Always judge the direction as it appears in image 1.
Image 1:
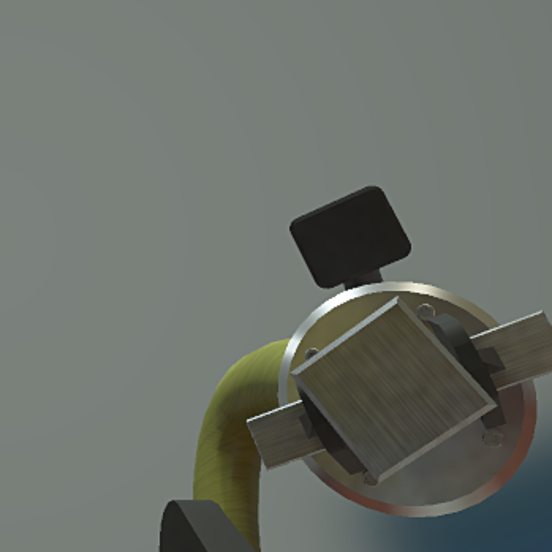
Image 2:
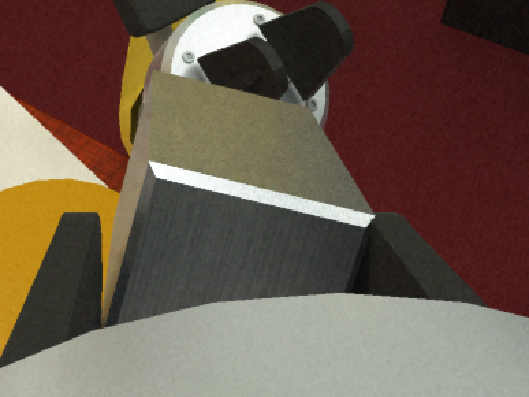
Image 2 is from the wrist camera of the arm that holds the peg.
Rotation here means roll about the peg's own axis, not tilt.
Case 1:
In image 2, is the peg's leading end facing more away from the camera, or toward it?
away

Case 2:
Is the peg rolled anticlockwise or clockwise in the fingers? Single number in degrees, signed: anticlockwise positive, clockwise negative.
14
